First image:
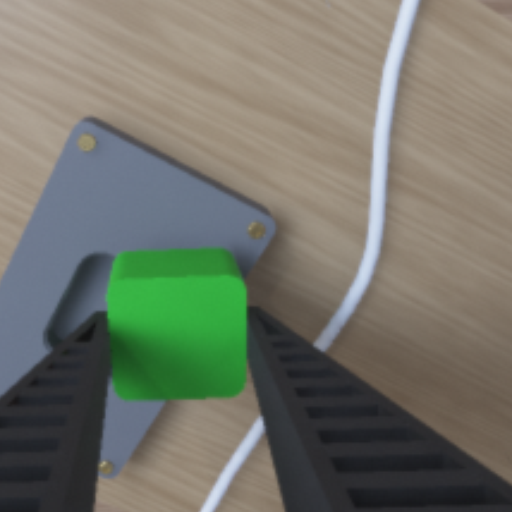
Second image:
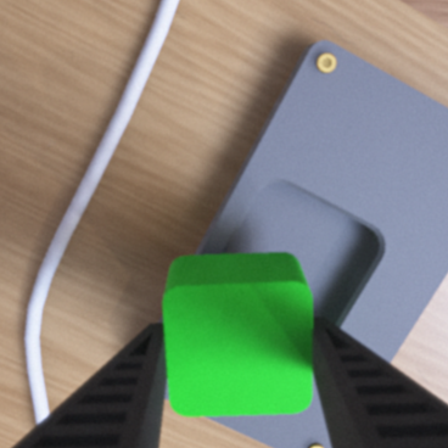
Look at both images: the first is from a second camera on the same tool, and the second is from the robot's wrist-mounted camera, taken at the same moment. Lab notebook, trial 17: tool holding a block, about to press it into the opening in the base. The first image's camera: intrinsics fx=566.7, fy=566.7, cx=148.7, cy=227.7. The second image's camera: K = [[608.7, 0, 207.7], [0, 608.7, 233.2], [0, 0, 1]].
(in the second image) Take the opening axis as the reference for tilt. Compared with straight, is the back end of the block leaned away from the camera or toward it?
Away from the camera
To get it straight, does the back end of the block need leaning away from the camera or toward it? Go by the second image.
Toward the camera
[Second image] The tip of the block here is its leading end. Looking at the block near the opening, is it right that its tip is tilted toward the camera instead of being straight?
Yes
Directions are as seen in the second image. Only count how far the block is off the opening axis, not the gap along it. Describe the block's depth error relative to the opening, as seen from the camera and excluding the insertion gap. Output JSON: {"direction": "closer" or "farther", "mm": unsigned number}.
{"direction": "farther", "mm": 5}
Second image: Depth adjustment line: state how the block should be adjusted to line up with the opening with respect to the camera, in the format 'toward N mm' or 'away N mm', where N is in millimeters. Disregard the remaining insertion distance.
toward 5 mm
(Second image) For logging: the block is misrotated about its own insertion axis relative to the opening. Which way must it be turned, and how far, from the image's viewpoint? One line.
clockwise 30 degrees
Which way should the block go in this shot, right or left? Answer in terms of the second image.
It should go right.
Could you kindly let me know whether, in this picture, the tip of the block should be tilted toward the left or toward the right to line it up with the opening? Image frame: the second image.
The tip should be tilted toward the left.
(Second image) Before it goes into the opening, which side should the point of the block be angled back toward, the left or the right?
It should be angled back toward the left.
